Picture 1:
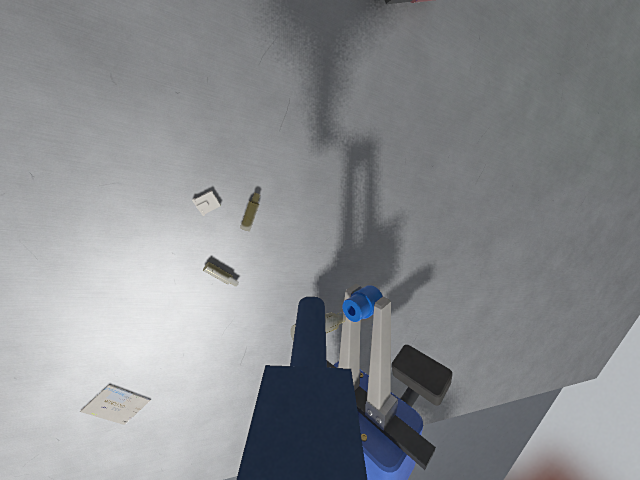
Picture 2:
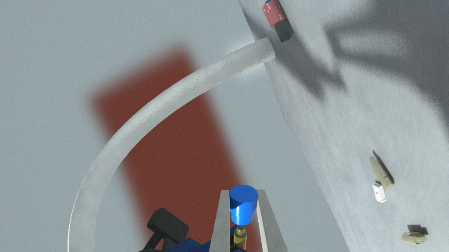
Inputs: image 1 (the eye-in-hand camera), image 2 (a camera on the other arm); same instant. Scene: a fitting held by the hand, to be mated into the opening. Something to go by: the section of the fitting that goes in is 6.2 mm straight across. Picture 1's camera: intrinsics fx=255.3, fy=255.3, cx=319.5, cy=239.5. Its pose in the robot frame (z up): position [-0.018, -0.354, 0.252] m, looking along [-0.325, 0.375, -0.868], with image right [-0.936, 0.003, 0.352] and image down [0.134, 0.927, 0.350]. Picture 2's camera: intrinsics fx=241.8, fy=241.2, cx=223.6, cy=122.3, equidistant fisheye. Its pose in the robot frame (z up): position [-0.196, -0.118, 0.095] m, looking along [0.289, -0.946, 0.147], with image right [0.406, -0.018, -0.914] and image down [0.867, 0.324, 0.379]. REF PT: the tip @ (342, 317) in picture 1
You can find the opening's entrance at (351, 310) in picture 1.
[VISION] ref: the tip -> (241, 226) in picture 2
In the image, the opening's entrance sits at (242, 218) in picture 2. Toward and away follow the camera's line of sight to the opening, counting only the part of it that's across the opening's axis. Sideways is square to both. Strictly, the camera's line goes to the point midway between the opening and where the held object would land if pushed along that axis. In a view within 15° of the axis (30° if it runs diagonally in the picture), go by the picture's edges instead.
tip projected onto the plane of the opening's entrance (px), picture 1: (351, 311)
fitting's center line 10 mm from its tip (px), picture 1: (331, 321)
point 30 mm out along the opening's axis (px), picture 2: (240, 243)
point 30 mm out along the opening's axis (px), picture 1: (317, 331)
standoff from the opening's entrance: 9.1 mm

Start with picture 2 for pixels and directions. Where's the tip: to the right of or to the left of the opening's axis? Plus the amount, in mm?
0.3 mm left
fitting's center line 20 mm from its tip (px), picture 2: (240, 239)
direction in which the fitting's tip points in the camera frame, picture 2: [-0.02, -0.84, -0.55]

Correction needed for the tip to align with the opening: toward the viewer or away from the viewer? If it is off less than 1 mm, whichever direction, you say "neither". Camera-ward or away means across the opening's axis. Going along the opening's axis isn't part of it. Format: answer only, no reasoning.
neither

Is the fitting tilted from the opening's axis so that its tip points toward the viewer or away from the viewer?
toward

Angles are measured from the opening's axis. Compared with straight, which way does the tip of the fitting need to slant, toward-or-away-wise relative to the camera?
Away from the camera
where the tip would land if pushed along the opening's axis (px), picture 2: (241, 218)
